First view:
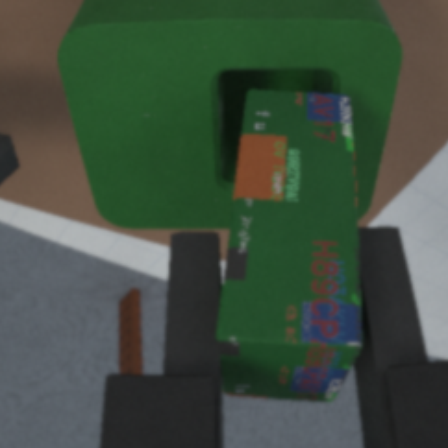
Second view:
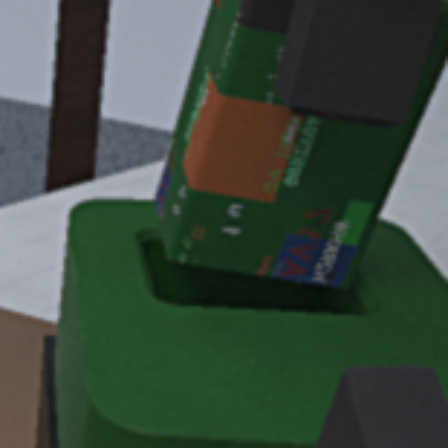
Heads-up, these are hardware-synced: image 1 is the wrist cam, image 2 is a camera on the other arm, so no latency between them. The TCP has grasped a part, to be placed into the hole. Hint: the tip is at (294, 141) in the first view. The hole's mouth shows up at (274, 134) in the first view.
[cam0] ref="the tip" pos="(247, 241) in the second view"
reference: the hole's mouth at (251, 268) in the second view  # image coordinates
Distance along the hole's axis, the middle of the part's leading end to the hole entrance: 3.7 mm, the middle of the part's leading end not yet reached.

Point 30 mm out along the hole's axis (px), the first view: (279, 204)
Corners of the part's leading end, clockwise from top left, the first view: (248, 89), (349, 95), (332, 185), (248, 180)
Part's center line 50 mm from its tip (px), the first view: (288, 286)
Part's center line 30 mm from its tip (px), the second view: (290, 122)
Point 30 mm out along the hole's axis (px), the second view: (276, 141)
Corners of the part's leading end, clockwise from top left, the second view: (155, 197), (316, 224), (347, 289), (168, 261)
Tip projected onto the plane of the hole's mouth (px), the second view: (244, 256)
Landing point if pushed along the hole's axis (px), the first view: (293, 134)
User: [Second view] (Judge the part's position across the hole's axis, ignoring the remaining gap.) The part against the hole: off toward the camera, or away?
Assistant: away
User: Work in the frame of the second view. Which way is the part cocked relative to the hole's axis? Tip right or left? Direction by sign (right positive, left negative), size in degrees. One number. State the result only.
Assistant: -8
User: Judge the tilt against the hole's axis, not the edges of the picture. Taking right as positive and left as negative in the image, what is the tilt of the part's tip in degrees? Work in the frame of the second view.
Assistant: -8°
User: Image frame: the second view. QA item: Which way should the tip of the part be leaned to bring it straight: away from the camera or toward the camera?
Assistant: The tip should be leaned 4° toward the camera.
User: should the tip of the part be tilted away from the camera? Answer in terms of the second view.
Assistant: no
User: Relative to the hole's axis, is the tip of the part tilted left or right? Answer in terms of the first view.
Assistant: Right
